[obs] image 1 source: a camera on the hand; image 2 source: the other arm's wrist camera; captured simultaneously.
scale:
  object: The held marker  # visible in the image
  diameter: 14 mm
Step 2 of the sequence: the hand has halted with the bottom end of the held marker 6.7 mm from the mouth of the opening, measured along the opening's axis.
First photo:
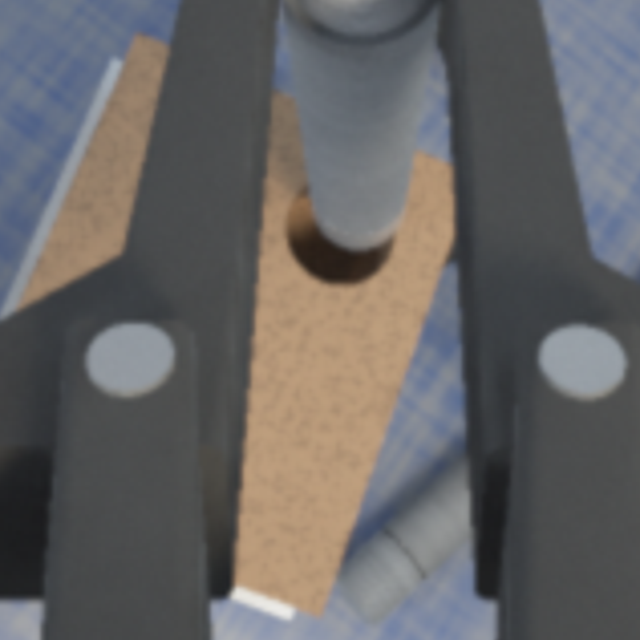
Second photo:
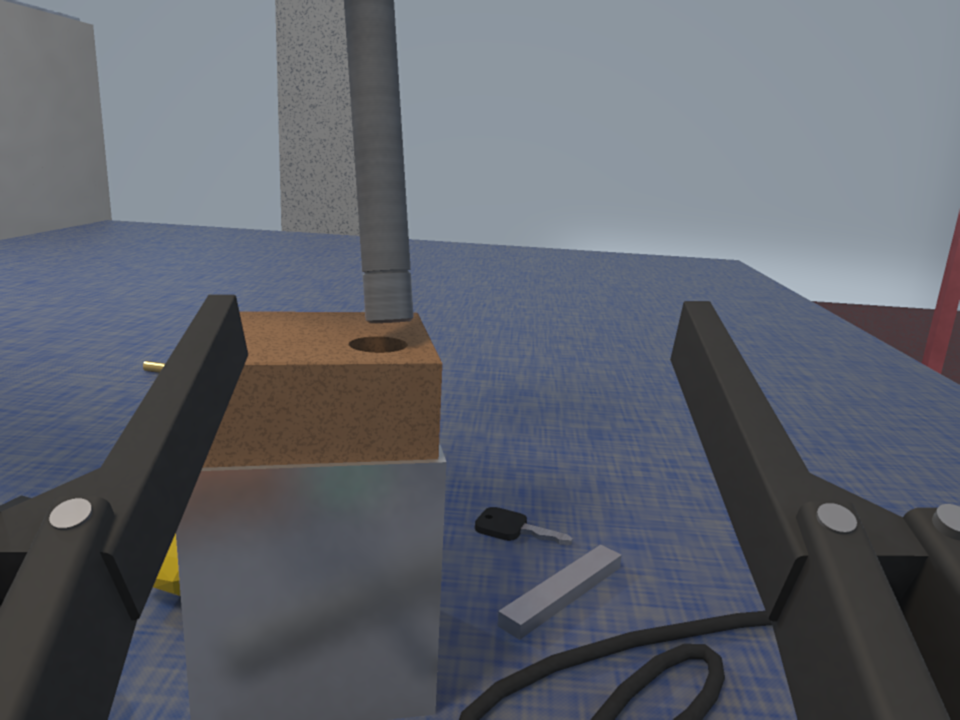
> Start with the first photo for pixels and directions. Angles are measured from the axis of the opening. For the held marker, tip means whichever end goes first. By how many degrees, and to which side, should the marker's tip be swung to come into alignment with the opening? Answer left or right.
13 degrees, left
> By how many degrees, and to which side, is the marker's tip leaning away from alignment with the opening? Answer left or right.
13 degrees, right
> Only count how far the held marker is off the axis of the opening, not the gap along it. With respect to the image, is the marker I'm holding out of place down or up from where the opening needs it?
up
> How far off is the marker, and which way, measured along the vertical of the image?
3.1 mm toward the top
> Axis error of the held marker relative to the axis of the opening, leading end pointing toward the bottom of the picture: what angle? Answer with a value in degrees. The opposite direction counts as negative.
+1
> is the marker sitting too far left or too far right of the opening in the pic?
too far right
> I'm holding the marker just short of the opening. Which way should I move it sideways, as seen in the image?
Left.
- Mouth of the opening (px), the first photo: (341, 229)
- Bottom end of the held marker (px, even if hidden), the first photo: (358, 203)
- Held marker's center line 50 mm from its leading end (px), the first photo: (359, 133)
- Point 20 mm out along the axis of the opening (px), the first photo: (372, 210)
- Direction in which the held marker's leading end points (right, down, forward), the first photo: [-0.03, 0.29, 0.96]
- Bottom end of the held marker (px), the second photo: (389, 322)
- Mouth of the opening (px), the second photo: (378, 344)
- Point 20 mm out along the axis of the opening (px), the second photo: (379, 276)
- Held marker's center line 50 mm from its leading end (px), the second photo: (378, 146)
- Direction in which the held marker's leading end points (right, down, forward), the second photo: [0.05, 0.99, 0.09]
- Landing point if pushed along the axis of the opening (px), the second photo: (389, 344)
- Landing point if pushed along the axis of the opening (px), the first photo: (348, 209)
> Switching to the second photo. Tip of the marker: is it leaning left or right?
Right.
